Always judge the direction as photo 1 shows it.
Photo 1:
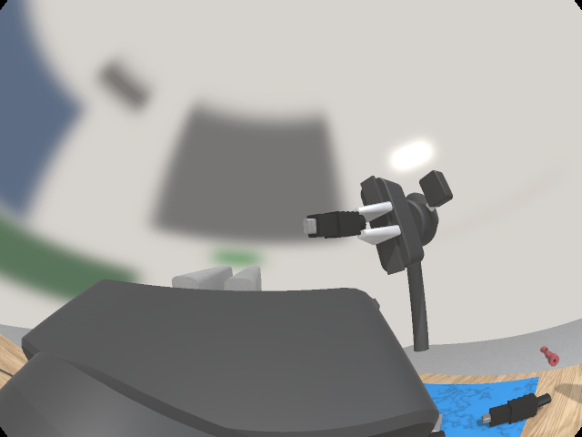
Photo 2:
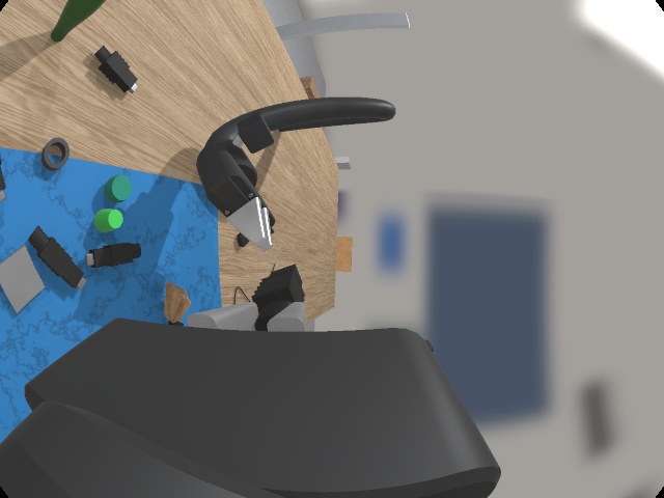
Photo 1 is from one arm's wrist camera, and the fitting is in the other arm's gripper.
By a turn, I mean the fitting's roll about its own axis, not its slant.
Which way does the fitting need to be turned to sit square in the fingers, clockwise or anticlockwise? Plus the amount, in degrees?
16.6 degrees anticlockwise
